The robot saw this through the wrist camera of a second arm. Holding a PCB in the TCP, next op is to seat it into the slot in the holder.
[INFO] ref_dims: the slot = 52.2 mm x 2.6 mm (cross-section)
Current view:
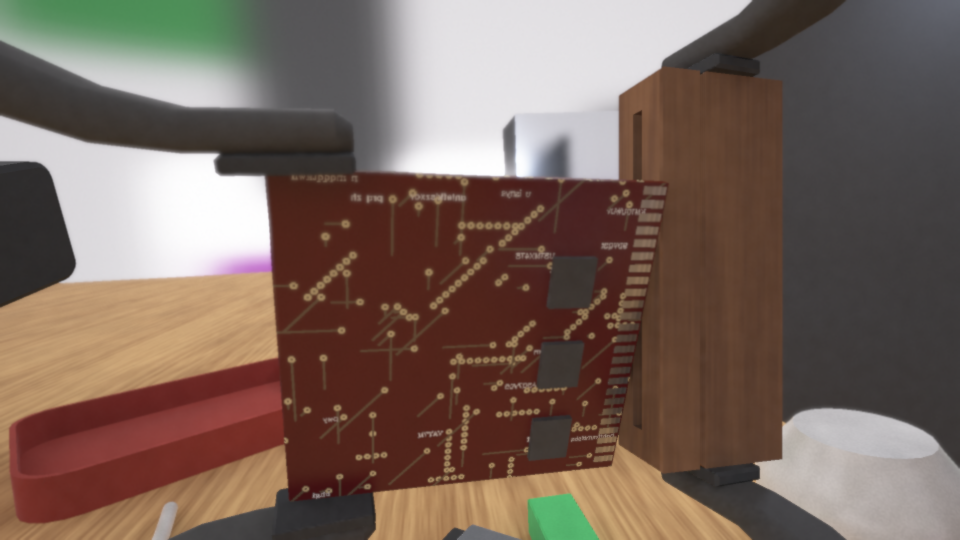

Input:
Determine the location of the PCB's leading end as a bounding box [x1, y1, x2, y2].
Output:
[609, 185, 669, 463]

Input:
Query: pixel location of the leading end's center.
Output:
x=635, y=337

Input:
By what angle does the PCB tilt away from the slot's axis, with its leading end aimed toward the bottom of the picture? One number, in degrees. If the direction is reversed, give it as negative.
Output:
0

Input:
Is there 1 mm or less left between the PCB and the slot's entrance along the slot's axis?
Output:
Yes

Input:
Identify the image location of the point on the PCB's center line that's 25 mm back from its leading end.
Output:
x=488, y=344

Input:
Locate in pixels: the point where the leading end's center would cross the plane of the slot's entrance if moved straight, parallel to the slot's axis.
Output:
x=638, y=337

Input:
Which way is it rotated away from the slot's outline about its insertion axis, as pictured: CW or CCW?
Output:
CW

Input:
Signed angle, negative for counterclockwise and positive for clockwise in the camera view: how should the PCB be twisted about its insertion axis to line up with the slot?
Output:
-20°

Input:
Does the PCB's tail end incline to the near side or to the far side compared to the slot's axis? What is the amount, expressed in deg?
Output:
1 degree to the far side

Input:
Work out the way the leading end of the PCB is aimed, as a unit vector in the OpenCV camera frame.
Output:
[0.97, -0.01, 0.23]

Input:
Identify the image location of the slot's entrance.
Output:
x=637, y=269

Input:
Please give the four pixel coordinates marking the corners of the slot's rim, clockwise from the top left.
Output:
x=633, y=114, x=641, y=109, x=641, y=430, x=633, y=425
